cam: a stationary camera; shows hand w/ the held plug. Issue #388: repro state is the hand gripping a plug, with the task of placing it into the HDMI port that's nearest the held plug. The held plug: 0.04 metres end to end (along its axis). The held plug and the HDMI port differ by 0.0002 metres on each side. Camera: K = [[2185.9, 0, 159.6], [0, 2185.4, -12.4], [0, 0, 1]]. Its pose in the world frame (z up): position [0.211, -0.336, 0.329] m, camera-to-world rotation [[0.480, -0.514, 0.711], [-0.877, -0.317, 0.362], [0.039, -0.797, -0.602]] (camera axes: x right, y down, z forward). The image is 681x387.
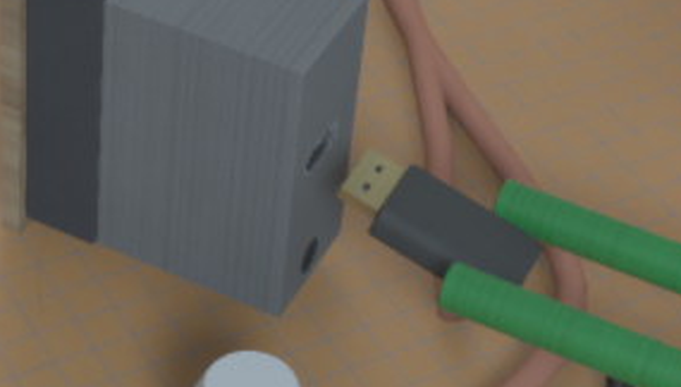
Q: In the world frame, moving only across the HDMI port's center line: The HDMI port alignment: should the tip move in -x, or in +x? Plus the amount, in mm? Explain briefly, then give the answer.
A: Move down in the image ≈ -2.6 mm, along [-0.68, 0.00, -0.73]
Move away from the camera ≈ -2.5 mm, along [0.73, 0.00, -0.68]
x: -2.6 × -0.68 + -2.5 × 0.73 = -0.1 mm
Answer: 0.1 mm -x
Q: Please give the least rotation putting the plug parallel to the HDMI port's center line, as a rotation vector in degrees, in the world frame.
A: [-15, 0, 0]
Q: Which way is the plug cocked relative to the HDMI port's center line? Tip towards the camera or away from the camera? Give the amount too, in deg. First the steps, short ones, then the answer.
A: If it were straight, the plug would be seen about 75° from end-on
It's seen about 86° from end-on
Its back end leans 86 - 75 = 11° away from the camera, so its tip points towards the camera
Answer: 11° towards
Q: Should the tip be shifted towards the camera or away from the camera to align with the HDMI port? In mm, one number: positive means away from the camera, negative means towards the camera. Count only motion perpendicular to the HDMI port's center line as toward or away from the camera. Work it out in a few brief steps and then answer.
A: Tip at [350, 173], HDMI port at [321, 148]
Gap along the axis ≈ 6.8 mm
Pushed straight in, it lands at [319, 161]
Its miss has a component of 3.4 px away from the camera
Scale that way ≈ 1.37 px/mm
Offset = 3.4 / 1.37 = 2.5 mm
Answer: -2.5
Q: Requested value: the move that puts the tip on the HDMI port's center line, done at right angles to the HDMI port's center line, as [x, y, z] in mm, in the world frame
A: [0.0, 0.0, 3.6]
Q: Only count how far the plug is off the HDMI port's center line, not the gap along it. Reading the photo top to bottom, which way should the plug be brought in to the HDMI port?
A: Toward the top
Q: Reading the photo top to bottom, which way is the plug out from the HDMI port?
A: Toward the bottom
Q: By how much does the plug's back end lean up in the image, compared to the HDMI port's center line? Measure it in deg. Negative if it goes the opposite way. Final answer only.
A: -11
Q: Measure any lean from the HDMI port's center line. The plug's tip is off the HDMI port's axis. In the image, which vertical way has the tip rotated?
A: Up
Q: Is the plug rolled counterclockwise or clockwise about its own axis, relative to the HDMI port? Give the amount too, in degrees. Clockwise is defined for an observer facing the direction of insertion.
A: 0°
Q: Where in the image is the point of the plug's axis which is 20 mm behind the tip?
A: [437, 227]
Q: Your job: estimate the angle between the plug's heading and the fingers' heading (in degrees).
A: 15
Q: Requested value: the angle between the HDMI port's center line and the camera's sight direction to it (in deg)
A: 74
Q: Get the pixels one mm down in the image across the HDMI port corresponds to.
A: 5.0
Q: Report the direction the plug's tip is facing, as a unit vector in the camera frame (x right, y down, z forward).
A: [-0.84, -0.51, 0.18]
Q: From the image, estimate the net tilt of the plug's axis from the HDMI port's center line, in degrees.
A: 15
